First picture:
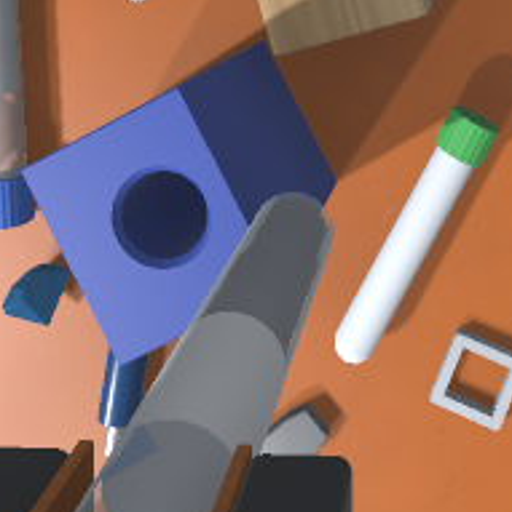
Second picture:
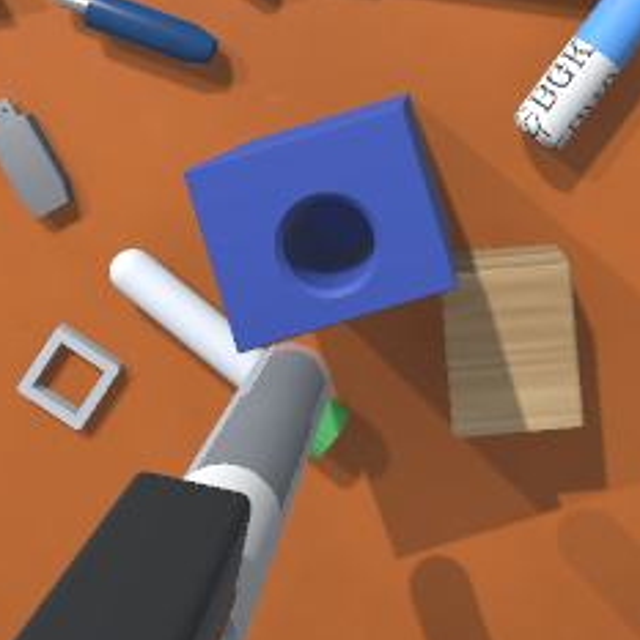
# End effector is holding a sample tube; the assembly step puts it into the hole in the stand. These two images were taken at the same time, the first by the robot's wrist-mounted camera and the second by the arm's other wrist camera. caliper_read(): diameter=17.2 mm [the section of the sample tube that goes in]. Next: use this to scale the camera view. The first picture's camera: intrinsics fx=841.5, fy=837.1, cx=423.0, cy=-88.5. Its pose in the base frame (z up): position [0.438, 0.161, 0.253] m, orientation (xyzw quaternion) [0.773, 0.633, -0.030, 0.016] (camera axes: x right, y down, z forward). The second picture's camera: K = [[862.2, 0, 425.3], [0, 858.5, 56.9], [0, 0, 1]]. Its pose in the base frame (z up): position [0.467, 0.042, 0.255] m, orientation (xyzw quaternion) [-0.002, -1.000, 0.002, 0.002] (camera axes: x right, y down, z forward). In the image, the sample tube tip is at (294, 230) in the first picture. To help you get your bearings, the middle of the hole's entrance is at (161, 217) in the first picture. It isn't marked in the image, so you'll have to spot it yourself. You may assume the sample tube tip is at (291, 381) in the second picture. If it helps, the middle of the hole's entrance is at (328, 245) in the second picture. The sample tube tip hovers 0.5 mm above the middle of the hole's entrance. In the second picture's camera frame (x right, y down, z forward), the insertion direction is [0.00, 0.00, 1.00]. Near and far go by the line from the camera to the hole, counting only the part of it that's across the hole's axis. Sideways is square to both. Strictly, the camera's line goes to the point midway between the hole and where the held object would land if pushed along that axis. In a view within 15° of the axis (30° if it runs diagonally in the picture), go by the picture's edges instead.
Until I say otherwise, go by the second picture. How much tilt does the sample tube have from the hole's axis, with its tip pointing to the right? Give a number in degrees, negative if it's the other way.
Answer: 1

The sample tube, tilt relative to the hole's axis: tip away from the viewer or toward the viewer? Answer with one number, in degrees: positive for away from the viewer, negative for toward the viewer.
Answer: -2

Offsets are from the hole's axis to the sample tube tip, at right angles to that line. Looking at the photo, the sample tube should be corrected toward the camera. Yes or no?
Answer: Yes

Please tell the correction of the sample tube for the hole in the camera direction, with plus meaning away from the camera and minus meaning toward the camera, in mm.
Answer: -29 mm
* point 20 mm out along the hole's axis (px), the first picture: (122, 253)
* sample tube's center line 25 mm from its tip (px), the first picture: (269, 283)
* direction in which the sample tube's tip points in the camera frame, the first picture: [0.03, -0.02, 1.00]
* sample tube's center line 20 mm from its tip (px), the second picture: (271, 423)
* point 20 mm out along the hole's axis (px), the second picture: (316, 268)
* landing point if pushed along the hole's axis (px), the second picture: (292, 380)
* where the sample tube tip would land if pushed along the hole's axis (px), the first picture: (295, 229)

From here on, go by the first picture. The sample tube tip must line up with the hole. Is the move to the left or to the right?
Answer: left

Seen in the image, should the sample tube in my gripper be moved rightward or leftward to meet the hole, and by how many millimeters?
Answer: Leftward, 29 mm
